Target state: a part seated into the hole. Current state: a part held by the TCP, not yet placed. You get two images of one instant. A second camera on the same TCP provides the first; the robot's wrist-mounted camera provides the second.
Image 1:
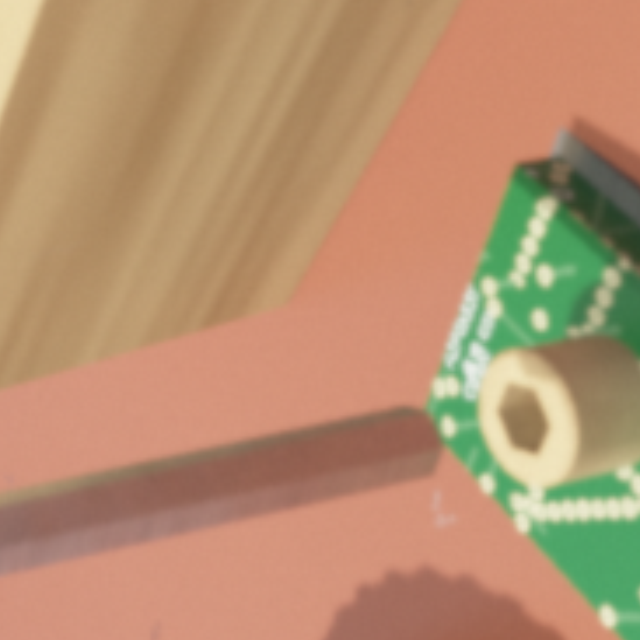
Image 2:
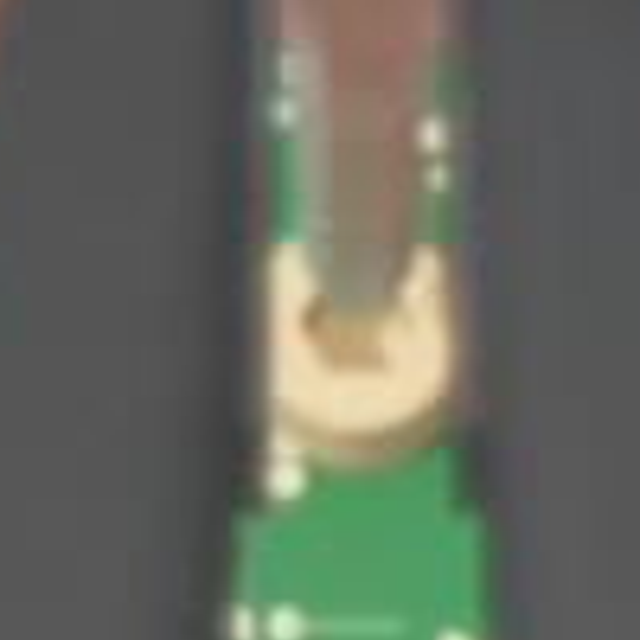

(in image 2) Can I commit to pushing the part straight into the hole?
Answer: Yes. It's lined up and straight, so push it straight in.
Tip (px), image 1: (423, 439)
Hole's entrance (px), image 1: (523, 418)
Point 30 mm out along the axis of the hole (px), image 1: (190, 491)
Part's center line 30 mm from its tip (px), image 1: (77, 516)
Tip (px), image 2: (360, 266)
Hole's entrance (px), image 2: (357, 321)
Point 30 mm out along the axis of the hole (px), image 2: (357, 129)
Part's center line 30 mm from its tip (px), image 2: (360, 59)
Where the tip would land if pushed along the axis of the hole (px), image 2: (360, 321)
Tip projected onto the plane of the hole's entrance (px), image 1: (523, 417)
